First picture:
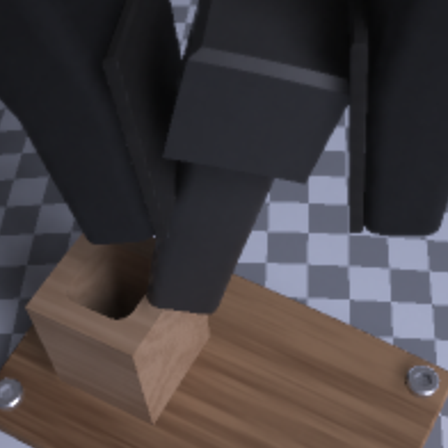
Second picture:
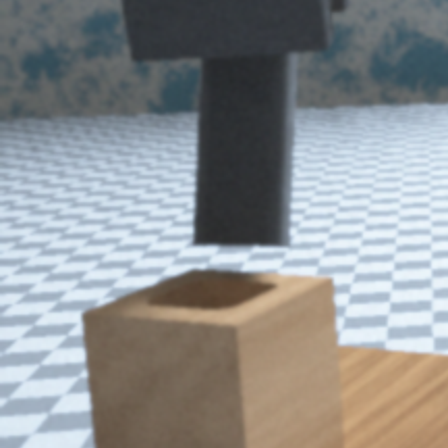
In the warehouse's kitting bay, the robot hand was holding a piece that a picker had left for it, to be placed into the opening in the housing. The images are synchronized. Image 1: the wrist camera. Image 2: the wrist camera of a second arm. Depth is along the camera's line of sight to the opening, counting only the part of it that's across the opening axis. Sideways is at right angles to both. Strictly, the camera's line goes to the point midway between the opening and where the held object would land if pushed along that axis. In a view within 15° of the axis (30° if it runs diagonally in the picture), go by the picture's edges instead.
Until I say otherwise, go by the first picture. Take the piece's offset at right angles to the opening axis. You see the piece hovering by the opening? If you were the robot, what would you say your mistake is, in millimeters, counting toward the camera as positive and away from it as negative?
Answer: +5.1 mm

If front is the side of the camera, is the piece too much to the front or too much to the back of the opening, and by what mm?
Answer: Too much to the front, 5.1 mm.

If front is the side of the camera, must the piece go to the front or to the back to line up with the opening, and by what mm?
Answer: To the back, 5.1 mm.

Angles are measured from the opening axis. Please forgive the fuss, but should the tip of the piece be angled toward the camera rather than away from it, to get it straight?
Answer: Yes

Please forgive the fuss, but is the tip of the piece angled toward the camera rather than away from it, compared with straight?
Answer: No

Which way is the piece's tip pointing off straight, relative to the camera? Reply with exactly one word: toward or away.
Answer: away

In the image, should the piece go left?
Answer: Yes

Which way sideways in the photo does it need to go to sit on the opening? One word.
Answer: left

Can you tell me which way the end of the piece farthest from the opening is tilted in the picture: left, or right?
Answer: Right

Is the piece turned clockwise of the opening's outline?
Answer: No.
